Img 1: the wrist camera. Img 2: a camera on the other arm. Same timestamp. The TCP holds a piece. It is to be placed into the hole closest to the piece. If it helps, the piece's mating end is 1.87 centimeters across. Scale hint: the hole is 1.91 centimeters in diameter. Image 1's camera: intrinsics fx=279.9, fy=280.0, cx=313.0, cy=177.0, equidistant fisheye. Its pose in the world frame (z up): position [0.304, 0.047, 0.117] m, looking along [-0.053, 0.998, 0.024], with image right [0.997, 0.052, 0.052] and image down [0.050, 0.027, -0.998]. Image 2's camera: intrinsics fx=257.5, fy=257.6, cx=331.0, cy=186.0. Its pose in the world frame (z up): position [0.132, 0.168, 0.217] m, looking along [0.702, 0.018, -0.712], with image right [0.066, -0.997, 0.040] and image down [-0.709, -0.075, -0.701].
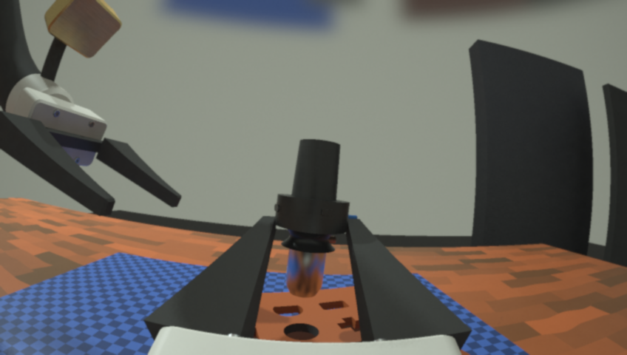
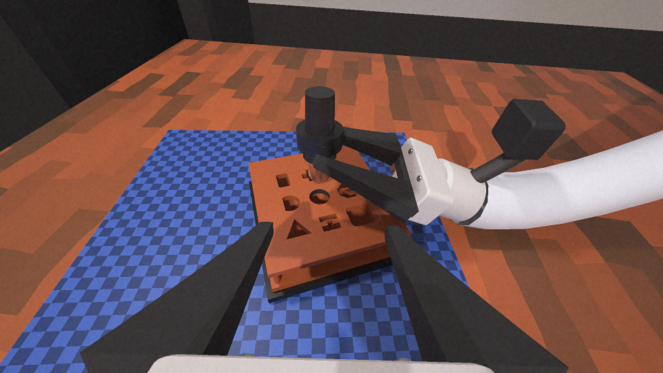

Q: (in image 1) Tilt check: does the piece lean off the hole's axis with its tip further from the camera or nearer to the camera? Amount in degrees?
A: 0°
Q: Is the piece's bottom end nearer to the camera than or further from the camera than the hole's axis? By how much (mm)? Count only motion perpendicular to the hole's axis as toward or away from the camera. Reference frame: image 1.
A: 0.0 mm
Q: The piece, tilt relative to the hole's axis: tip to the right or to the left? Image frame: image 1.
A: Left
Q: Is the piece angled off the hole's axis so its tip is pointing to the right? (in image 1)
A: No
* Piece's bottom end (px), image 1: [302, 292]
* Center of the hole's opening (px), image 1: [301, 331]
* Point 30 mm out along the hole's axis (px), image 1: [303, 280]
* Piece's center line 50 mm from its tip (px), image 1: [314, 196]
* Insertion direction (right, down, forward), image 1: [-0.05, 1.00, -0.02]
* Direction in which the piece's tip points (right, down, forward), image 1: [-0.11, 0.99, -0.03]
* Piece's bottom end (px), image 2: [319, 178]
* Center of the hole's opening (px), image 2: [319, 196]
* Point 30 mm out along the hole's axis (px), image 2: [319, 172]
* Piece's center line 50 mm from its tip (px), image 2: [319, 126]
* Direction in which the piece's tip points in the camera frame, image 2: [-0.03, 0.75, 0.67]
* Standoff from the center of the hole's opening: 23.5 mm
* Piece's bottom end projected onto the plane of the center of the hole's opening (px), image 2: [319, 196]
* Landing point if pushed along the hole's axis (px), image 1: [300, 331]
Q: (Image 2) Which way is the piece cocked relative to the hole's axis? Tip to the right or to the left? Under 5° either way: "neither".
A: neither
